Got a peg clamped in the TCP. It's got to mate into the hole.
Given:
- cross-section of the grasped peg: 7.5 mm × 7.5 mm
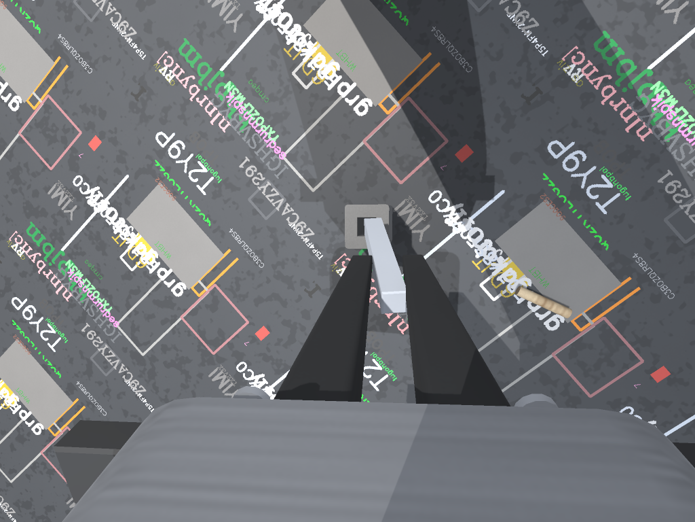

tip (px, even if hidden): x=372, y=225
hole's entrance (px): x=366, y=226
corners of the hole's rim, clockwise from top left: x=357, y=217, x=376, y=217, x=375, y=236, x=357, y=236
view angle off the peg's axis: 22°
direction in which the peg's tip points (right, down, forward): [-0.04, -0.44, 0.90]
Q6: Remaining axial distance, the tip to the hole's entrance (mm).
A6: Hard to tell when looking along the axis: probably 0 to 12 mm. A side view would settle it.
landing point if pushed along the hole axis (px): x=374, y=225
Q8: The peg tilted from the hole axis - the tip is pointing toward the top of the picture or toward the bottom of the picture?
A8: up
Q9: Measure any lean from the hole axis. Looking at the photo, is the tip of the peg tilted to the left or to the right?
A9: To the left.
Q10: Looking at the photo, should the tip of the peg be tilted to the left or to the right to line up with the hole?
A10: To the right.
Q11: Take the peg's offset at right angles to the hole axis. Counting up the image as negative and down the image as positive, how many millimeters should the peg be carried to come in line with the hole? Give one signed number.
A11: +1 mm
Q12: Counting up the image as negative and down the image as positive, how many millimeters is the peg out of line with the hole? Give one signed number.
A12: -1 mm
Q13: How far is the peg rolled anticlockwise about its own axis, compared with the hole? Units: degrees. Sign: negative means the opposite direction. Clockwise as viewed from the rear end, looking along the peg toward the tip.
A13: 1
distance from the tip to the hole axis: 3 mm
